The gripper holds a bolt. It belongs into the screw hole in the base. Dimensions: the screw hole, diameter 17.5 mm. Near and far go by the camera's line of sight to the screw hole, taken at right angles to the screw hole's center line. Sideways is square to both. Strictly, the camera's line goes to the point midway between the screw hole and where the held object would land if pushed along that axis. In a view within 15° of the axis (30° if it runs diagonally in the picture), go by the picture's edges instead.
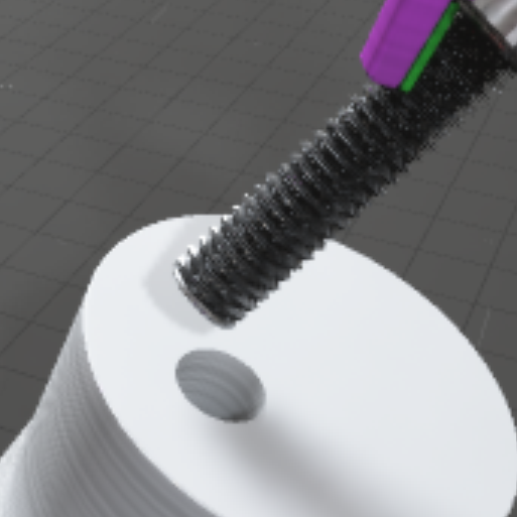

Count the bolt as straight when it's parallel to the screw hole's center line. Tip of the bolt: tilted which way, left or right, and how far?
19° to the left
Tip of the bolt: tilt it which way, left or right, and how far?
19° to the right
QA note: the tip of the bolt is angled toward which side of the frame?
Left
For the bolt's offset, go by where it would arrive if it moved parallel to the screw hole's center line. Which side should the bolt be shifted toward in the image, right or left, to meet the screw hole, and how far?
Right, 10.5 mm
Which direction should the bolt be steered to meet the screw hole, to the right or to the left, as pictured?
It should be steered to the right.
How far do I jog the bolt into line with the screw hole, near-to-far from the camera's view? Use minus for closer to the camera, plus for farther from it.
-3.7 mm
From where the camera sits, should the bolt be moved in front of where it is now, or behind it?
in front
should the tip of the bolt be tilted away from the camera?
yes
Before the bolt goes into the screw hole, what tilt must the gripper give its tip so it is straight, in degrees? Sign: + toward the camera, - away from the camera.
-21°
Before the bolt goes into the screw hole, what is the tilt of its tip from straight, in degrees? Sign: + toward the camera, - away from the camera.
+21°
